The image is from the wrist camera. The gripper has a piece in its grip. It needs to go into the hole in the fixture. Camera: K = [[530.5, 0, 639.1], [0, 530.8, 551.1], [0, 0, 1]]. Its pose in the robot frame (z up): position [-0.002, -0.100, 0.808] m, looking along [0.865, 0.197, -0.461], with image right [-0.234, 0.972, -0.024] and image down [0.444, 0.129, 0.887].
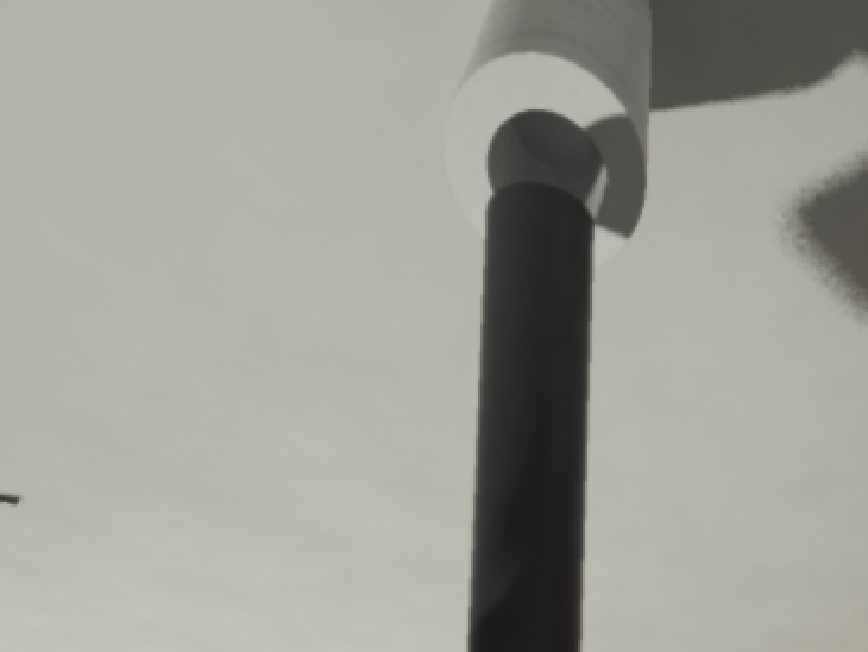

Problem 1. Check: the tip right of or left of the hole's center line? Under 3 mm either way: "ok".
ok

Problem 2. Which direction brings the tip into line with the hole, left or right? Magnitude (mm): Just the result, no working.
0.1 mm left

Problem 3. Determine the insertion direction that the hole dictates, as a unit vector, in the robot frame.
[0.00, 0.00, -1.00]

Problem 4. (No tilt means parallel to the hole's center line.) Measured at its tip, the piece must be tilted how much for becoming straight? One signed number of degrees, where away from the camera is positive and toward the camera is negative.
+23°

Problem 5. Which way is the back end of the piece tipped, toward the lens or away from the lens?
Away from the lens
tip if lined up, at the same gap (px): [540, 222]

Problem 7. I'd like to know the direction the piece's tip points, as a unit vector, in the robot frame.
[-0.40, -0.09, -0.91]
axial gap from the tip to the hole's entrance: 10.5 mm
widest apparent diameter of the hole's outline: 136 px
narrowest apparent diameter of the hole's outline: 113 px

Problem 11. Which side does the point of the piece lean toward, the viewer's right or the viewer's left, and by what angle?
The viewer's left, 8°

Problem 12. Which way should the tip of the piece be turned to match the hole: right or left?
Right

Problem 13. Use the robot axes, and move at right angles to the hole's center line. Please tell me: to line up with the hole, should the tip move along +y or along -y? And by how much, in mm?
0.1 mm -y
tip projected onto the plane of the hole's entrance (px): [548, 180]
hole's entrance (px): [547, 180]
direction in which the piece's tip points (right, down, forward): [0.02, -1.00, 0.06]
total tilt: 24 degrees
